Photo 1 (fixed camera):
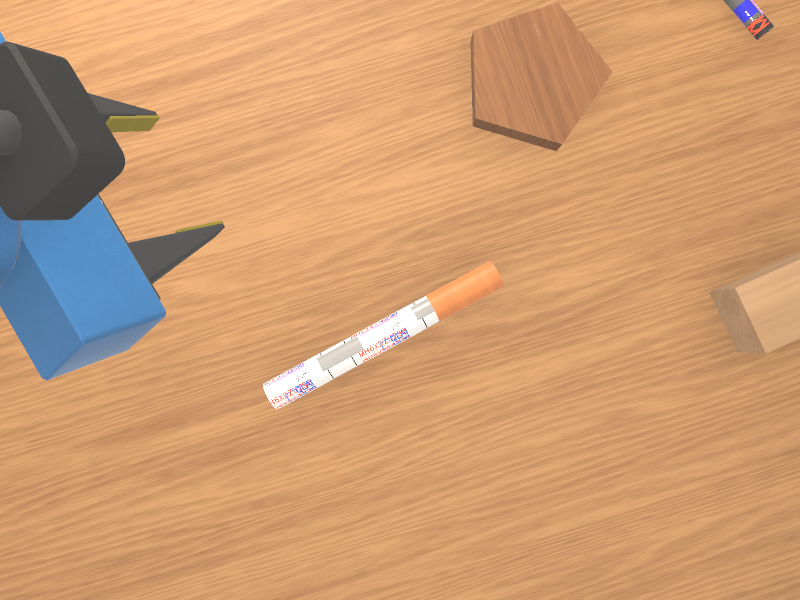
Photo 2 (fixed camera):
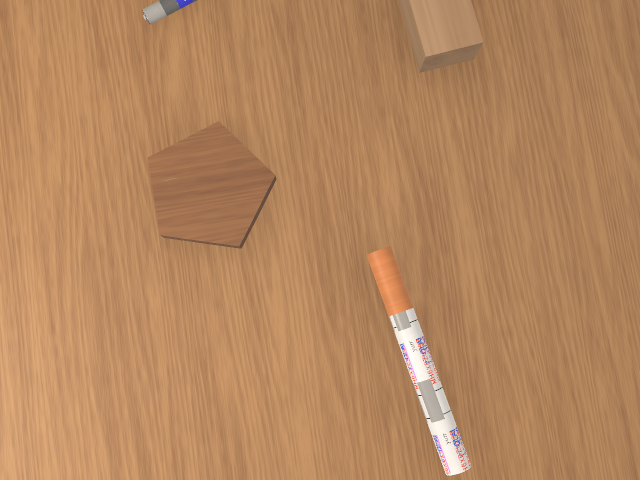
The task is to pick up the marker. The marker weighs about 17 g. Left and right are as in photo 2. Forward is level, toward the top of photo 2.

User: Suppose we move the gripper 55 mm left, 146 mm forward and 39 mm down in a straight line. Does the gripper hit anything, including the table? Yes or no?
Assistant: Yes
